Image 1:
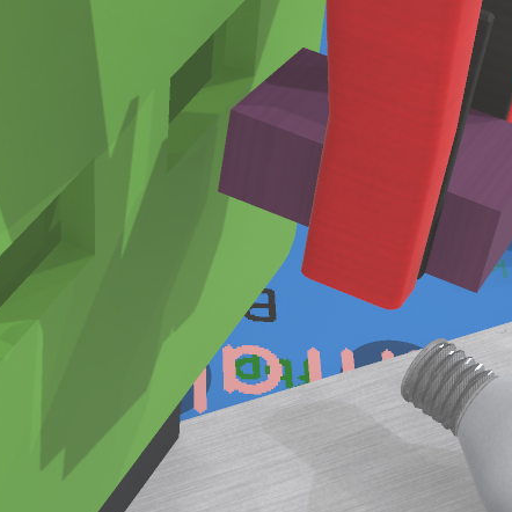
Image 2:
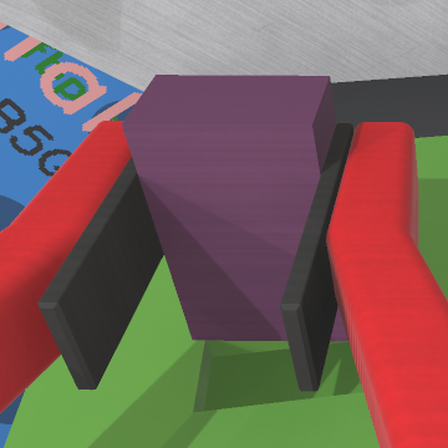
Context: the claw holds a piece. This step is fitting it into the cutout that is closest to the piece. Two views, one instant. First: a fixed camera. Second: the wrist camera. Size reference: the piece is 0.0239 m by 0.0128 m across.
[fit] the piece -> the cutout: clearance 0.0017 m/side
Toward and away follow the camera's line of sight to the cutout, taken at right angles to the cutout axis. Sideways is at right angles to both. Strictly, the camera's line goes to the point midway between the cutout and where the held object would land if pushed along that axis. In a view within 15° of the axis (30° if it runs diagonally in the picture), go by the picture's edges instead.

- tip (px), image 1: (261, 117)
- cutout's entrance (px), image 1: (215, 76)
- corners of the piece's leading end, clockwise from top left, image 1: (230, 109), (303, 47), (288, 125), (217, 191)
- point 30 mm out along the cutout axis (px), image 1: (409, 149)
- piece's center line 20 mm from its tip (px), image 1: (389, 166)
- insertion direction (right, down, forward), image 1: [-0.90, -0.38, 0.22]
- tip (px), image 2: (279, 311)
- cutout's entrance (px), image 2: (286, 362)
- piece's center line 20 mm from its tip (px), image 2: (256, 212)
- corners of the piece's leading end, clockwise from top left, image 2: (215, 283), (359, 284), (347, 341), (192, 340)
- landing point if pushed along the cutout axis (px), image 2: (286, 344)
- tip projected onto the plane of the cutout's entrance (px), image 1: (214, 99)

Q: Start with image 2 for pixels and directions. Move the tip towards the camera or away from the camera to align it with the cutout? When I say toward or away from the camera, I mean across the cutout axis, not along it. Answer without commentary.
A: towards

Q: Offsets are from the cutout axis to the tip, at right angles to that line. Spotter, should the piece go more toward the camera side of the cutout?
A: Yes

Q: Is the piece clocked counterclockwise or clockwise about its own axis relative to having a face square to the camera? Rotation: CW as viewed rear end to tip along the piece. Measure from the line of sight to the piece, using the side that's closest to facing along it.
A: clockwise

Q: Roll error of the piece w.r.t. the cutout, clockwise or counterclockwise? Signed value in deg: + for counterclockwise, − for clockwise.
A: -9.4

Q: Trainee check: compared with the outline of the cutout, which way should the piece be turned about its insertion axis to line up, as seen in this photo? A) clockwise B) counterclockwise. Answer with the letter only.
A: B

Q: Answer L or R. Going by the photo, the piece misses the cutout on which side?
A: R

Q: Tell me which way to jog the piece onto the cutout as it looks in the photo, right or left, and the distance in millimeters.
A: Left, 0.7 millimeters

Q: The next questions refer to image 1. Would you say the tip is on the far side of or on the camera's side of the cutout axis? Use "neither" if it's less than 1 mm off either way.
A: far side

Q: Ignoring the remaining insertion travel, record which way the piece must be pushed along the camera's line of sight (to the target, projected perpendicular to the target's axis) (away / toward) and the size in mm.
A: Toward, 2.7 mm
